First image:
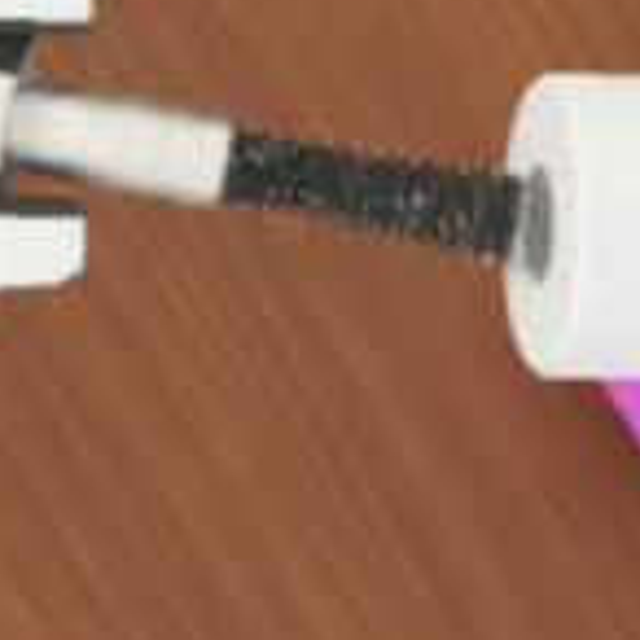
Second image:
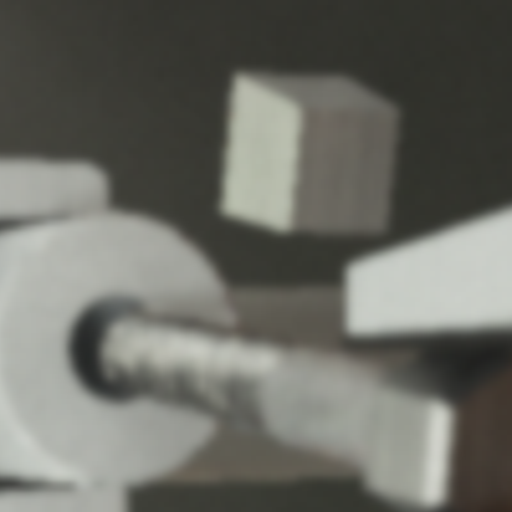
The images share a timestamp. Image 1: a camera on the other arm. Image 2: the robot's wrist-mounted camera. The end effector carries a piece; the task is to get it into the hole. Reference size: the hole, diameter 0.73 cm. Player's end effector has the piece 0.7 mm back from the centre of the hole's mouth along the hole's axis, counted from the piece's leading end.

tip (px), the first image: (521, 221)
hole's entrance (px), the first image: (538, 224)
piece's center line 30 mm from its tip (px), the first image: (32, 125)
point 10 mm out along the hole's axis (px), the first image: (374, 221)
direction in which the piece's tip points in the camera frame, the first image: [0.98, 0.19, 0.03]
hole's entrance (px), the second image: (118, 348)
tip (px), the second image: (139, 349)
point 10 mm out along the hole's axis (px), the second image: (181, 345)
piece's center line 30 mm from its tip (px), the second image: (428, 431)
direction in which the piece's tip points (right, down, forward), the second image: [-0.45, -0.09, 0.89]
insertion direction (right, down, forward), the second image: [-0.32, 0.08, 0.94]
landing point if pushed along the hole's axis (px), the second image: (135, 350)
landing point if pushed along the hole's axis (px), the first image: (533, 221)
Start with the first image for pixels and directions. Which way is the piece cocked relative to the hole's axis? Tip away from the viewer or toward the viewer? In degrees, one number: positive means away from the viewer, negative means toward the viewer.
-7.7
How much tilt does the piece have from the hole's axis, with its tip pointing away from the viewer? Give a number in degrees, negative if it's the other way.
-7.7
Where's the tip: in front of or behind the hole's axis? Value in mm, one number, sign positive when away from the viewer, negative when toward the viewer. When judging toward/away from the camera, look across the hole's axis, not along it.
+1.2
